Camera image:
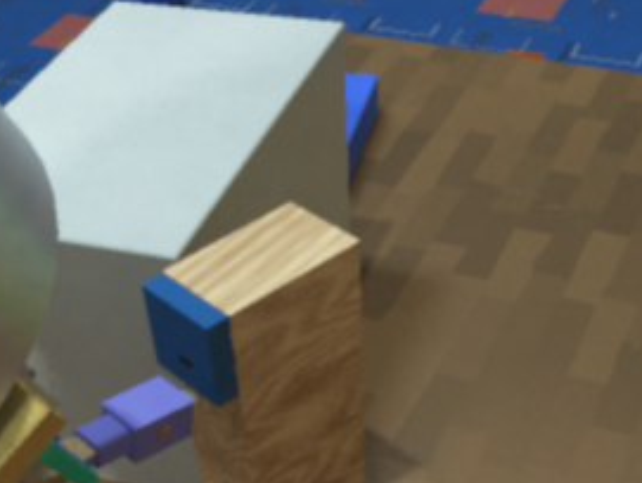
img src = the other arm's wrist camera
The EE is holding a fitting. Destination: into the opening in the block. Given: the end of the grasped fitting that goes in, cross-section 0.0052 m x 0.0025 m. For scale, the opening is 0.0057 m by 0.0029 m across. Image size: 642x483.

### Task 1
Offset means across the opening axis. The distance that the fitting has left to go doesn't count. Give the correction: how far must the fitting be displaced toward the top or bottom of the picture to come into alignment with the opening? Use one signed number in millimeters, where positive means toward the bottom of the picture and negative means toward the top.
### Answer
-7.7 mm

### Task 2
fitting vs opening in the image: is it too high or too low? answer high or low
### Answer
low

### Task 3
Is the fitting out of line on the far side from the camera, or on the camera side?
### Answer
On the far side from the camera, 6.8 mm.

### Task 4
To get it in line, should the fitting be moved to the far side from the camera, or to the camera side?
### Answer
To the camera side, 6.8 mm.

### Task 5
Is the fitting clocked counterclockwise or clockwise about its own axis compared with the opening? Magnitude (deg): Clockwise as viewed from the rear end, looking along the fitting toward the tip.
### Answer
Can't tell exactly from this view: somewhere between 23° clockwise and 28° counterclockwise. I'd look again from closer, or from another side.

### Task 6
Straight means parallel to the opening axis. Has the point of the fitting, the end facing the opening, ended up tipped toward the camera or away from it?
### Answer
Away from it

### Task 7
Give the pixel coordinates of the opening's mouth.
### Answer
(186, 363)

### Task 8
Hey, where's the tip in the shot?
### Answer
(191, 397)

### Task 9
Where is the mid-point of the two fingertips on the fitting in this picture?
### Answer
(72, 464)

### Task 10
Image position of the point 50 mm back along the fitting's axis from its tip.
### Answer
(22, 481)

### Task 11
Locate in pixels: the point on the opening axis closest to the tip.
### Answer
(184, 364)

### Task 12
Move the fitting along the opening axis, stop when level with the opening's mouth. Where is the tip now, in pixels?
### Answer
(192, 397)
